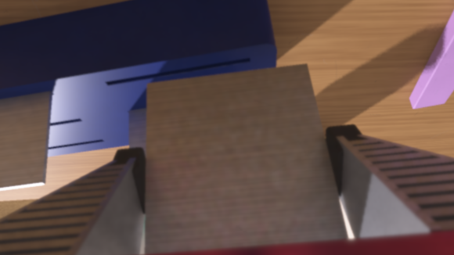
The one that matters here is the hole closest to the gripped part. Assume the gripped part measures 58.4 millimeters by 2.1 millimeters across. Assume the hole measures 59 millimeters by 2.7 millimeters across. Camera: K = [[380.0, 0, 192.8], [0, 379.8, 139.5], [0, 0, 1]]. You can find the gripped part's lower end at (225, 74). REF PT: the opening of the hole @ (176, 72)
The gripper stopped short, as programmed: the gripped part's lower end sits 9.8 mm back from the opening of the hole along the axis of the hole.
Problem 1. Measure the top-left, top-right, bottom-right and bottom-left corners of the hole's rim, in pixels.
(105, 82), (249, 58), (249, 61), (108, 85)
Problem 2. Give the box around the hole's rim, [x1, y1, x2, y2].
[105, 58, 249, 85]
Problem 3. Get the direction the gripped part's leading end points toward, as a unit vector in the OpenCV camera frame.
[-0.05, -0.88, 0.47]
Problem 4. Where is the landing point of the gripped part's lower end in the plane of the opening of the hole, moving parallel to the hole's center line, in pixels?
(222, 52)
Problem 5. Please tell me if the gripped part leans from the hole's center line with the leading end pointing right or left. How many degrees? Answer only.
Right, 1°
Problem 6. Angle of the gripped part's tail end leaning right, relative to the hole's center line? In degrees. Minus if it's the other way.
-1
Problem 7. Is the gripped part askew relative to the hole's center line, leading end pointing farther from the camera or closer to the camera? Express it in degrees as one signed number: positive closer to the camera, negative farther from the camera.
-5
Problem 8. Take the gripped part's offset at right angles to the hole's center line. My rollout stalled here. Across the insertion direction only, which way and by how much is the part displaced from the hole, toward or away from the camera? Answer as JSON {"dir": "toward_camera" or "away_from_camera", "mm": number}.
{"dir": "toward_camera", "mm": 10.0}
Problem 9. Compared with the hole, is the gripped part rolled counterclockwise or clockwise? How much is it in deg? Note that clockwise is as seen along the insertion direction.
Clockwise, 3°
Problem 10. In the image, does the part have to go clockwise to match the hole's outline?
No.
